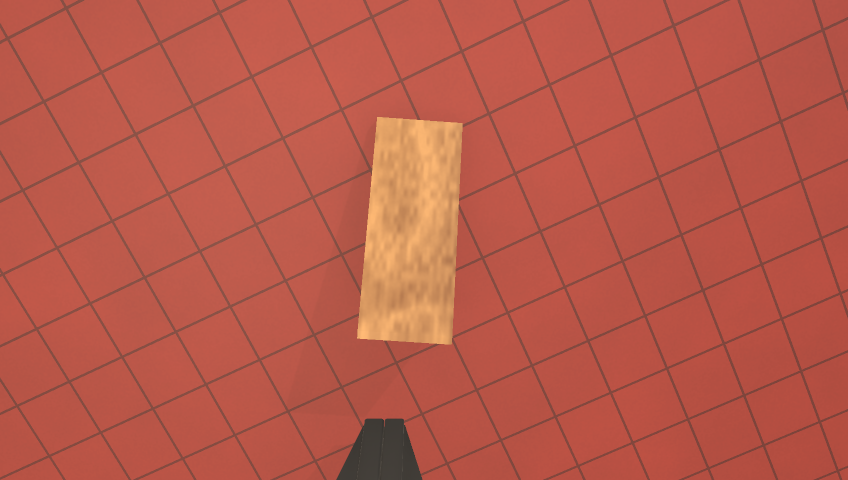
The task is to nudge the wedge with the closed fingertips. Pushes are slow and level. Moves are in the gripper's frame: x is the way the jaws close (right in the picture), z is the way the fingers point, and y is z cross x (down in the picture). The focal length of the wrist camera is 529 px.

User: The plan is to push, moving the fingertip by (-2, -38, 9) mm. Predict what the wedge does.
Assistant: It slides, and turns clockwise by about 5° (seen from above).

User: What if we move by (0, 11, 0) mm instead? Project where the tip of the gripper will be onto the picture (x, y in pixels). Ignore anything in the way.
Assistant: (385, 458)
